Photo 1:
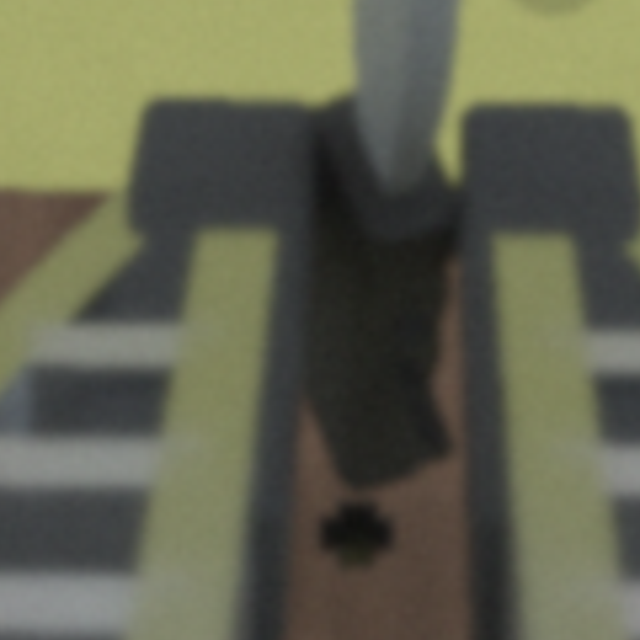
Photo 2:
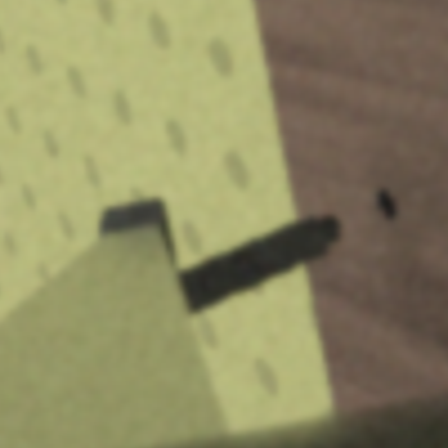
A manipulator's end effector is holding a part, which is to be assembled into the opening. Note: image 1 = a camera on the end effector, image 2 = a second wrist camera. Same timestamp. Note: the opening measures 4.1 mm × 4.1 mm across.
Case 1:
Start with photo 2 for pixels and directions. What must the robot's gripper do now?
Tilt the part's back end 7 degrees away from the camera, pivoting on its tip. Turn it 22 degrees clockwise, as seen from its back end. Then push it straight in.
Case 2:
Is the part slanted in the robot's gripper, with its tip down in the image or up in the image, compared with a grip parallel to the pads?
down
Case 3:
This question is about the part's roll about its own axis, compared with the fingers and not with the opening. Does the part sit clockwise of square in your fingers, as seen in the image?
No
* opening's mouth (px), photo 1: (356, 532)
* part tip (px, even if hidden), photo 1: (356, 454)
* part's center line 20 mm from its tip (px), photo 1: (375, 279)
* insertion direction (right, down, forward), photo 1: [-0.02, 0.73, 0.68]
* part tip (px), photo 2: (336, 226)
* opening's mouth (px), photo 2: (386, 204)
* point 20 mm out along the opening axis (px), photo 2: (258, 259)
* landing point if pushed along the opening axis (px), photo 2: (386, 204)
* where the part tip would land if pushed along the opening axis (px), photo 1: (356, 533)
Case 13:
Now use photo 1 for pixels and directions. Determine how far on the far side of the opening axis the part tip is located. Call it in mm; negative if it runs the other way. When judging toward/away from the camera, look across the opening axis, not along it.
0
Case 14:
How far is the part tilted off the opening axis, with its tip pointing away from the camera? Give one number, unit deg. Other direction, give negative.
+7
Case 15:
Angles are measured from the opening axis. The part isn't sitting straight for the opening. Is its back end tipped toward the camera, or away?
Toward
